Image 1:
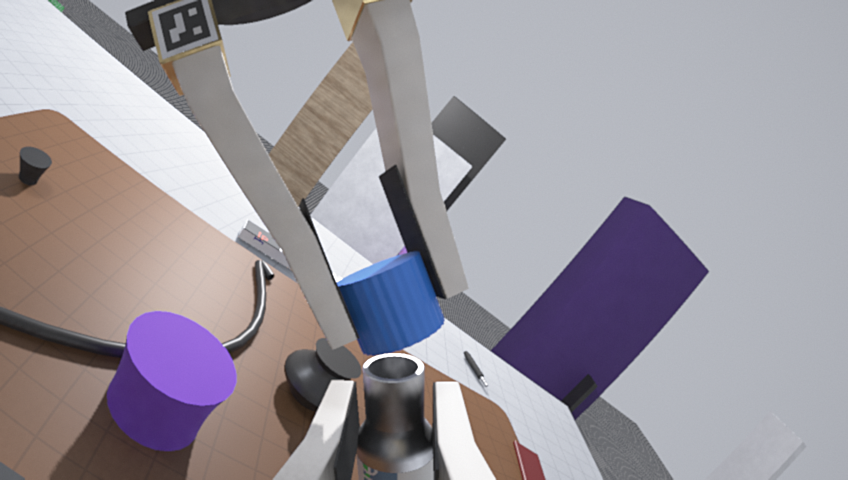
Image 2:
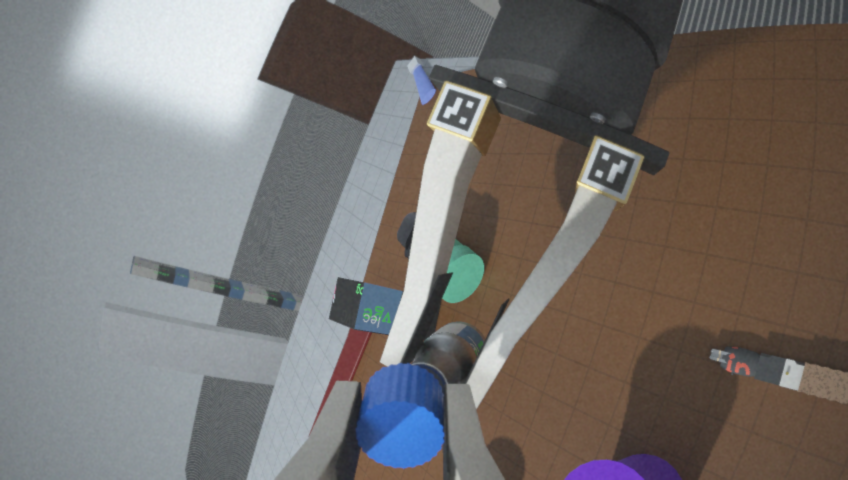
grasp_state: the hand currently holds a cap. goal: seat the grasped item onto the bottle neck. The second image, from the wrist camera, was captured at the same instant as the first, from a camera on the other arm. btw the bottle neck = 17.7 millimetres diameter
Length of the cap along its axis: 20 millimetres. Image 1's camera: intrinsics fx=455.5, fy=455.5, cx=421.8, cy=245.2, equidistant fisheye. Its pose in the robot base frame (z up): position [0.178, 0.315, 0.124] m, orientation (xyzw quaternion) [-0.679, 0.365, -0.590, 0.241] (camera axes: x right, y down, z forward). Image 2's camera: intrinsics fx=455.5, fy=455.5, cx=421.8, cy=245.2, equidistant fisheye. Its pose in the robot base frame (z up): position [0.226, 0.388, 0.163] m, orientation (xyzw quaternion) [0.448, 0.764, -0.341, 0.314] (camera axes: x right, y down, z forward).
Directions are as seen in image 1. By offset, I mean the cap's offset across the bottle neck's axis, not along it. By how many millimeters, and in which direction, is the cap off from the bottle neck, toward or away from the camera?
1 mm away from the camera
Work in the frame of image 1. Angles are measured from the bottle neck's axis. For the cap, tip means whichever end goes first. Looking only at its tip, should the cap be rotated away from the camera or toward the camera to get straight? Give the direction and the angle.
Away from the camera, 6.8°
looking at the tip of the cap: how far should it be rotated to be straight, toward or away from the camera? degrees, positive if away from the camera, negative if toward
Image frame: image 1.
+6.8°
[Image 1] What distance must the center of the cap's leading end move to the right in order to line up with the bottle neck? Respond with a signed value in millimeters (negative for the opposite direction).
-3
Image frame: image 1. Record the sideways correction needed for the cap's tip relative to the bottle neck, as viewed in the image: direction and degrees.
Left, 20.2°
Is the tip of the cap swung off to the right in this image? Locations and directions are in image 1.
Yes.
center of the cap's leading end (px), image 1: (403, 335)
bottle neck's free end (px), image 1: (393, 366)
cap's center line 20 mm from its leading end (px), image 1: (376, 269)
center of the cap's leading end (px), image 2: (403, 396)
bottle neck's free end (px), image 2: (422, 387)
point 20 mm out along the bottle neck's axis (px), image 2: (401, 409)
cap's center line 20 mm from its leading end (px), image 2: (399, 435)
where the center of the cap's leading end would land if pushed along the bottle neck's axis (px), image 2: (413, 387)
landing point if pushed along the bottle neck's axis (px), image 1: (403, 364)
